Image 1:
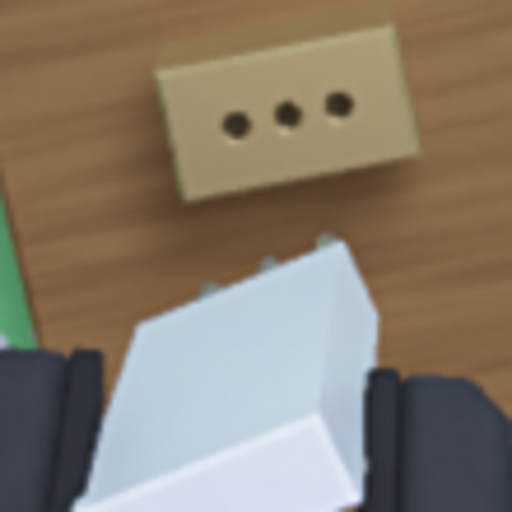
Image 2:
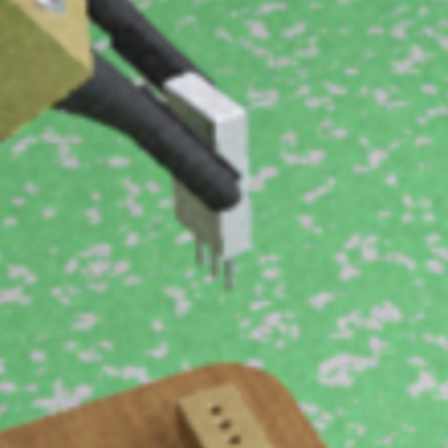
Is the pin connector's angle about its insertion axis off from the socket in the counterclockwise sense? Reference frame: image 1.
Yes.
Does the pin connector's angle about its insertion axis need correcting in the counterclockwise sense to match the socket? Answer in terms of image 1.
No.
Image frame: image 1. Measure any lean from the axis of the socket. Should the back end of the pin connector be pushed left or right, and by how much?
Right, 2°
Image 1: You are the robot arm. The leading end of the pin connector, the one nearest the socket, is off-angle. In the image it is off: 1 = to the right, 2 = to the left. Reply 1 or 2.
1
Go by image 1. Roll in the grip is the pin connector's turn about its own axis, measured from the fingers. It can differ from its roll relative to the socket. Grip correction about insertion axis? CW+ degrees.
+29°
